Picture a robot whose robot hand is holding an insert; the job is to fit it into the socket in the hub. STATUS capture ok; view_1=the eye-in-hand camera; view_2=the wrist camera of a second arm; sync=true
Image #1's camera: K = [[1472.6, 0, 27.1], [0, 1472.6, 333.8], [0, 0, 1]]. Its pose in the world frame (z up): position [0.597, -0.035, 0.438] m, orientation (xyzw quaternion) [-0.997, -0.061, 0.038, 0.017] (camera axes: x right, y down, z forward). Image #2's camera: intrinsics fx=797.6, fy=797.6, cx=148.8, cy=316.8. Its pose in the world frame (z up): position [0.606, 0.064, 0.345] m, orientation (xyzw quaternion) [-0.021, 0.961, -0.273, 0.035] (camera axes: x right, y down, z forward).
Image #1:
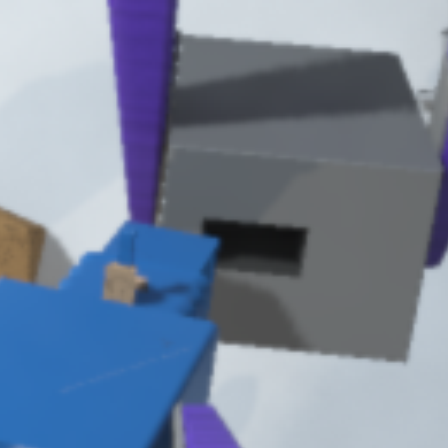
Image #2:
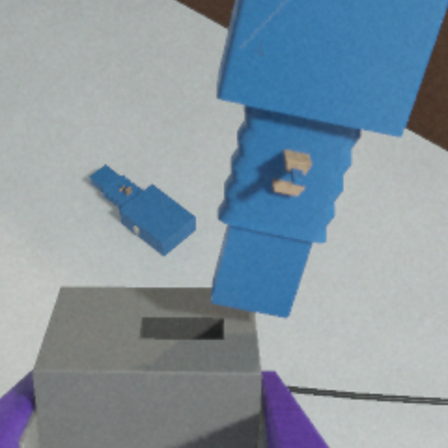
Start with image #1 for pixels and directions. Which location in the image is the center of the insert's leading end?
(170, 249)

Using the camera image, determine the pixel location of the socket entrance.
(252, 247)

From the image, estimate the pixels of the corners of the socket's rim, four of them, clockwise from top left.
(202, 217), (308, 228), (301, 277), (197, 267)

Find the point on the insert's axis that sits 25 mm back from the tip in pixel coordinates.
(124, 317)

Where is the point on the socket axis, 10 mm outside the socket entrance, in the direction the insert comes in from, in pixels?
(253, 274)

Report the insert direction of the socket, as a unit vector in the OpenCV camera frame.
[0.12, -0.43, 0.89]

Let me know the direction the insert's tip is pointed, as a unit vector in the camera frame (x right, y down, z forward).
[0.32, -0.40, 0.86]

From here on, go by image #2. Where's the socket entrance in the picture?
(182, 328)

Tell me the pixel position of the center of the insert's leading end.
(248, 302)

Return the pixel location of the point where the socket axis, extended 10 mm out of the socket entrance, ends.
(182, 280)

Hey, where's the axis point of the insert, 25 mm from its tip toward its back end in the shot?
(286, 172)

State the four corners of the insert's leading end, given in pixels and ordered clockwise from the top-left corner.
(212, 287), (284, 301), (286, 318), (212, 303)

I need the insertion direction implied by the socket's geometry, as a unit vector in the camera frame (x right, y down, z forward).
[0.02, 0.86, 0.50]

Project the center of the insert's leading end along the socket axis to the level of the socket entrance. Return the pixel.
(247, 331)

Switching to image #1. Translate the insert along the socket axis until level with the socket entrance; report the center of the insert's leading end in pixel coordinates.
(171, 233)

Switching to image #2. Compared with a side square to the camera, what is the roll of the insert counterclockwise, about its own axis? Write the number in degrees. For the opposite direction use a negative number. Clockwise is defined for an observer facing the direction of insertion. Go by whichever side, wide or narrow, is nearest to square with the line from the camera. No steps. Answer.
9.1

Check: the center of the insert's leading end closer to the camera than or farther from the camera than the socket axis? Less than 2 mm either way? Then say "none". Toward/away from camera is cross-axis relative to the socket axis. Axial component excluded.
none

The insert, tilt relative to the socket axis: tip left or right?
left

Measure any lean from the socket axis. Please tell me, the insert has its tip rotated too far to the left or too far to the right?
Too far to the left.

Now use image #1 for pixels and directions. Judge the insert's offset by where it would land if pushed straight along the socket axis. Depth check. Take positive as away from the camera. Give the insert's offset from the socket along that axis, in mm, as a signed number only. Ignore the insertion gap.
-2

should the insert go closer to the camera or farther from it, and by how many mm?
farther from the camera, 2 mm
